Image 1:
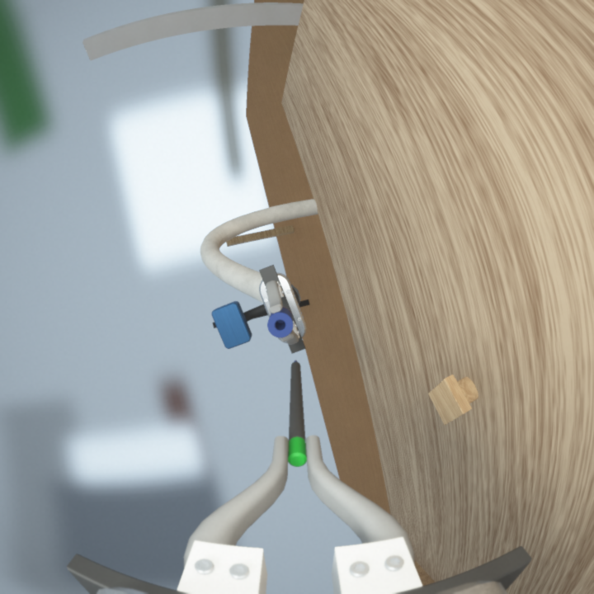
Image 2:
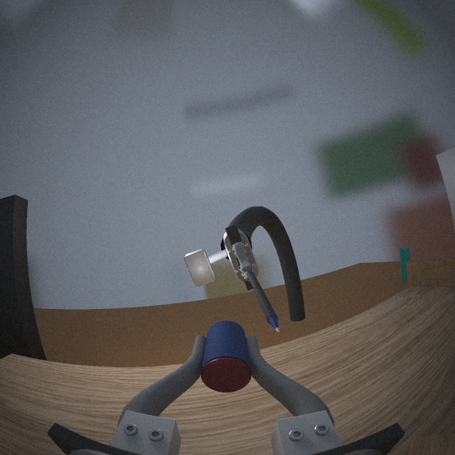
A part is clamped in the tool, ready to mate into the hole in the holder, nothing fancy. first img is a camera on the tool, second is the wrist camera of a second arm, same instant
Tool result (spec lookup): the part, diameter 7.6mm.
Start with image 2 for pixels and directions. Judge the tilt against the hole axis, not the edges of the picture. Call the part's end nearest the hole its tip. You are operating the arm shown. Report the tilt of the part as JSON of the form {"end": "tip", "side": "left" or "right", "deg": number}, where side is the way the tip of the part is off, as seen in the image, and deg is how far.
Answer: {"end": "tip", "side": "right", "deg": 2}
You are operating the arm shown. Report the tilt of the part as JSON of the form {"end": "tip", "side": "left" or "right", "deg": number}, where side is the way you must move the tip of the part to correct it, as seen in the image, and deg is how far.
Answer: {"end": "tip", "side": "left", "deg": 2}
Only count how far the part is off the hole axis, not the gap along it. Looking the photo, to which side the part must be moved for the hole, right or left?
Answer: Left
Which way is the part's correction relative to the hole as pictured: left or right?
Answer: Left
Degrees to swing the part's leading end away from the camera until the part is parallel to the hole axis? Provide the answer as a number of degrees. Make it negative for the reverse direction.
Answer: -1
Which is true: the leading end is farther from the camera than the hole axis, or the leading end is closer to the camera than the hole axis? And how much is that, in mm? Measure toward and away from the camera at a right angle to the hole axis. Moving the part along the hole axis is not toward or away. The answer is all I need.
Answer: 8.6 mm farther
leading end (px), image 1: [295, 359]
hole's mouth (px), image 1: [280, 325]
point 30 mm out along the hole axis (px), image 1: [279, 333]
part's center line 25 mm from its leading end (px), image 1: [295, 369]
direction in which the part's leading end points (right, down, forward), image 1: [0.00, -0.05, 1.00]
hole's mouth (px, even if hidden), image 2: [226, 336]
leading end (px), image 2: [278, 332]
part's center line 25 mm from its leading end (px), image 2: [269, 314]
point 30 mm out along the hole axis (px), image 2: [226, 313]
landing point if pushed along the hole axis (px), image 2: [280, 336]
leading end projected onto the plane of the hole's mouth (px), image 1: [295, 358]
